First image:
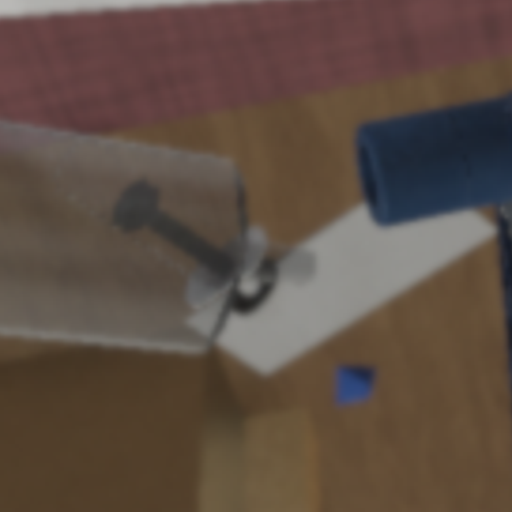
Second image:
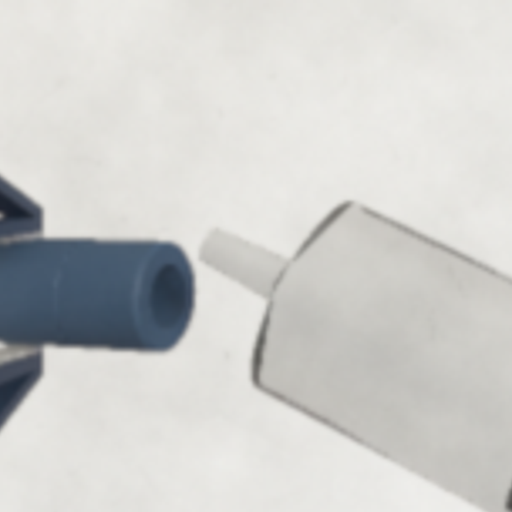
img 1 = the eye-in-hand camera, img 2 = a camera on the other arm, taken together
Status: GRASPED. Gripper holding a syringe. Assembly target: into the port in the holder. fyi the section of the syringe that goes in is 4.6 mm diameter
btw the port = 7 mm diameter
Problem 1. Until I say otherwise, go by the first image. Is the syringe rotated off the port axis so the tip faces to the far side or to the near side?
far side
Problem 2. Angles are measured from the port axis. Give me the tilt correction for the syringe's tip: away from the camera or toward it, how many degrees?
Toward the camera, 16.5°
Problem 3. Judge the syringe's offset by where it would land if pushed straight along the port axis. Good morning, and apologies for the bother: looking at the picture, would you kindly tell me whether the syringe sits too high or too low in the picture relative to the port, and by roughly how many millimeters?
Too low, by 8.5 mm
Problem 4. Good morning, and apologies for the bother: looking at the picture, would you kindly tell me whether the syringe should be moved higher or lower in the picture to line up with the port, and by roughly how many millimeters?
Higher, by 8.5 mm
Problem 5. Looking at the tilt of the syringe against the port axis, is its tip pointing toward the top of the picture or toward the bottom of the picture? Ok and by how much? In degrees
18.1 degrees down
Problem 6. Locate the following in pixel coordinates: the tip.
(309, 267)
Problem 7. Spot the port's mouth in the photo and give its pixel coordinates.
(368, 176)
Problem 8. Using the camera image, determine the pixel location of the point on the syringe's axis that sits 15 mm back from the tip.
(180, 250)
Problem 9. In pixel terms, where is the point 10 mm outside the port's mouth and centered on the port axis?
(280, 193)
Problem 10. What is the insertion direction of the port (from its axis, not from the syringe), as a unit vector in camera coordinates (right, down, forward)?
[0.95, -0.17, 0.24]
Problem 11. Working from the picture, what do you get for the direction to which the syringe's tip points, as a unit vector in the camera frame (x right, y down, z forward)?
[0.87, 0.19, 0.45]
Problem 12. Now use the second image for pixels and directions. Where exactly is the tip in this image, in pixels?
(209, 244)
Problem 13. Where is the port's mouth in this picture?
(168, 296)
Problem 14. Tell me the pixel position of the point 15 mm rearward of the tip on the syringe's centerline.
(338, 309)
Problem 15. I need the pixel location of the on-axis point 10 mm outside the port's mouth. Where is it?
(252, 300)
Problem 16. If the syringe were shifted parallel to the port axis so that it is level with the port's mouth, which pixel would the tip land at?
(137, 242)
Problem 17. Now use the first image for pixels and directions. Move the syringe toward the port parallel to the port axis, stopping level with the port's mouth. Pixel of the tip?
(381, 251)
